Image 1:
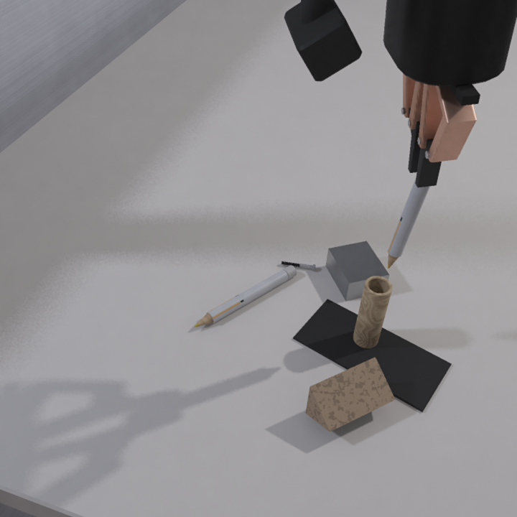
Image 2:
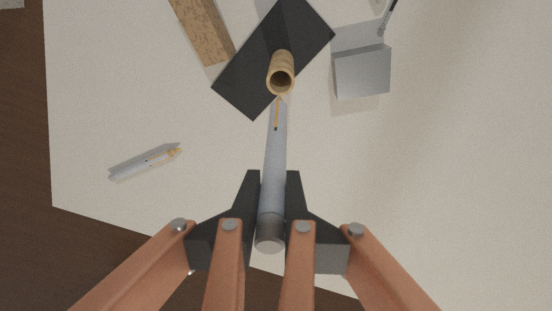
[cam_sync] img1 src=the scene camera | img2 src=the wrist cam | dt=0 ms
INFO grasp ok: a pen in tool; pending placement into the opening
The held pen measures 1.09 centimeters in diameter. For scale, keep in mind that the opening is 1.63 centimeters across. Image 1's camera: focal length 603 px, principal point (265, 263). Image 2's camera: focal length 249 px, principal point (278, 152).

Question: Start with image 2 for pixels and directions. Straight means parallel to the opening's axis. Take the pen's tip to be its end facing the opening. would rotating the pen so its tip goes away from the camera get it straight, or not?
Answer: yes
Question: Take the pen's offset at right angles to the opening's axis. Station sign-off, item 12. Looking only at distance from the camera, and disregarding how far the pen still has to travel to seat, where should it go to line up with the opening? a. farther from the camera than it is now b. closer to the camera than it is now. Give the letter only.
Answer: b
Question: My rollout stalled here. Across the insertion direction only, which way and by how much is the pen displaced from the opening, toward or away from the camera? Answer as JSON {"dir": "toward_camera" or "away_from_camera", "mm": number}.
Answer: {"dir": "away_from_camera", "mm": 4}
